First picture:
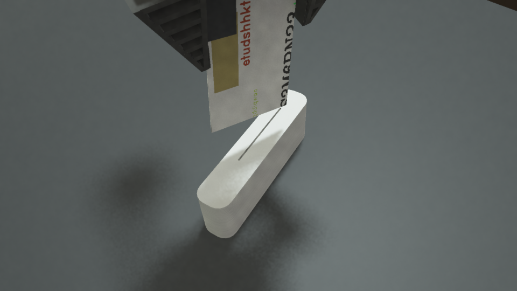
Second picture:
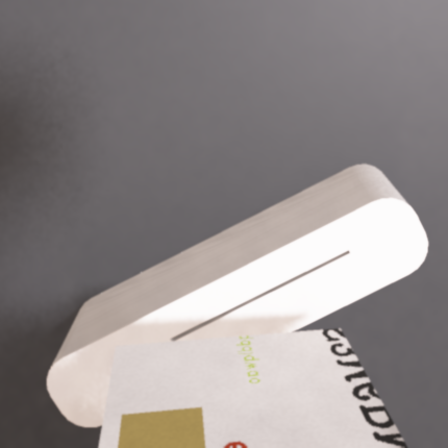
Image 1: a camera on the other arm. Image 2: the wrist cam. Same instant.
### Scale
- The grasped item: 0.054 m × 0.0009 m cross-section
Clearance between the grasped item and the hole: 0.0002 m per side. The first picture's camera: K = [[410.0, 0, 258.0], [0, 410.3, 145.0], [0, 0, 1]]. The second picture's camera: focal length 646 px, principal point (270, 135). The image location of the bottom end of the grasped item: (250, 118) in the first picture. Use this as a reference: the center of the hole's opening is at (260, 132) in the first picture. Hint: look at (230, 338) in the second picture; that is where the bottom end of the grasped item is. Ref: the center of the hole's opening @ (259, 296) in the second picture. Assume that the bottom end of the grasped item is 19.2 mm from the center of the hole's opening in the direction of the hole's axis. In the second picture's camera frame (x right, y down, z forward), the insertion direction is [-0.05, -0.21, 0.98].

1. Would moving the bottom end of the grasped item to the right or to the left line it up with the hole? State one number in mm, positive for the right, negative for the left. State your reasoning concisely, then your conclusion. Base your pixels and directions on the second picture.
Tip at (230, 338), hole at (259, 296)
Gap along the axis ≈ 19.2 mm
Pushed straight in, it lands at (231, 301)
Its miss has a component of 28.2 px to the left
Scale that way ≈ 3.72 px/mm
Offset = 28.2 / 3.72 = 7.6 mm
Answer: +7.6
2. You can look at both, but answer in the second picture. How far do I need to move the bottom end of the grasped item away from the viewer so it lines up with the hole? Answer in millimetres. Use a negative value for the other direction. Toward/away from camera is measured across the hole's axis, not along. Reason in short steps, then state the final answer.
The second picture: tip at (230, 338), hole at (259, 296)
The first picture: tip at (250, 118), hole at (260, 132)
Let g be the gap along the axis, d the offset away from the second picture's camera, and s the offset to the right in the second picture
s ≈ -7.6 mm
In the second picture it looks 9.2 mm out along the axis: 0.44 g + 0.9 d + 0.04 s = 9.2
In the first picture it looks 9.4 mm out along the axis: 0.67 g - 0.64 d + 0.37 s = 9.4
Solving: g = 19.3 mm, d = 1.1 mm
Answer: -1.1
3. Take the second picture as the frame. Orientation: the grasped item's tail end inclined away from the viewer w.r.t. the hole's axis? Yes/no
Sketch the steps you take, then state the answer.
If it were straight, the grasped item would be seen about 29° from end-on
It's seen about 27° from end-on
Its tail end leans 29 - 27 = 2° toward the viewer, so its tip points away from the viewer
Answer: no
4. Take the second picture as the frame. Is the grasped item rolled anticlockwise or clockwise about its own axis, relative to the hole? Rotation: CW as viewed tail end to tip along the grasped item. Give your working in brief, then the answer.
Across its tip, its midline runs from (121, 346) to (334, 330)
Matched to the hole, that would run from (136, 391) to (323, 286)
So it's rolled about 27° clockwise
Answer: clockwise
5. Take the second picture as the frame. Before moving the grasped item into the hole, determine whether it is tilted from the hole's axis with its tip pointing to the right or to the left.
left
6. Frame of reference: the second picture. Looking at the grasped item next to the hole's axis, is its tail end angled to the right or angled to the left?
right
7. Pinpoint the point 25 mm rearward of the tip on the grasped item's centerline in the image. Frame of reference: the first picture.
(250, 85)
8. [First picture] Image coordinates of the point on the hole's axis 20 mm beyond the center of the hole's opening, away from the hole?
(259, 111)
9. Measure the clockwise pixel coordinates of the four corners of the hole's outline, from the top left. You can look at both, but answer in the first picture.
(279, 108), (280, 109), (240, 159), (238, 158)
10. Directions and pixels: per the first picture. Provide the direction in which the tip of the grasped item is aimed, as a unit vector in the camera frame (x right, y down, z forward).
[-0.02, 0.72, 0.70]
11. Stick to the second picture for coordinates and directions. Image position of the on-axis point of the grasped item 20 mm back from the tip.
(239, 382)
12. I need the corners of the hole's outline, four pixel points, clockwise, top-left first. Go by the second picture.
(173, 337), (345, 251), (347, 255), (175, 340)
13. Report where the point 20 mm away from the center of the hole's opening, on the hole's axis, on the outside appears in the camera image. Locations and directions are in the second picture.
(262, 334)
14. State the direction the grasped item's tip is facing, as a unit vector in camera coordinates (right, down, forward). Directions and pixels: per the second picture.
[-0.15, -0.16, 0.97]
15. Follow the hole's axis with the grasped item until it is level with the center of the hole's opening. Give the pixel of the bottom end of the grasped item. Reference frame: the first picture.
(252, 138)
